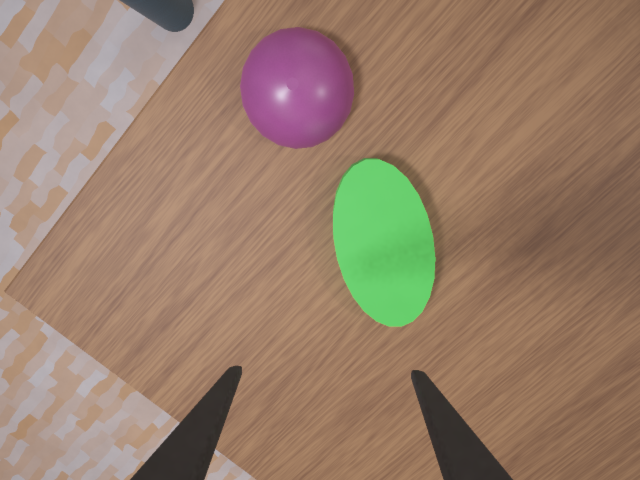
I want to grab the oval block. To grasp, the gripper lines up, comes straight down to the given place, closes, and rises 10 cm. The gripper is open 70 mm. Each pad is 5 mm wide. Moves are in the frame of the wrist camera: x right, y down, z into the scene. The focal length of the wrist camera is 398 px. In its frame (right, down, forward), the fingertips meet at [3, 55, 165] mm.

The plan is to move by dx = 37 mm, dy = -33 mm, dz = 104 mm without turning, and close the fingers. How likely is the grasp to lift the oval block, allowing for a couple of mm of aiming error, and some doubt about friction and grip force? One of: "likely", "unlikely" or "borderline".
borderline
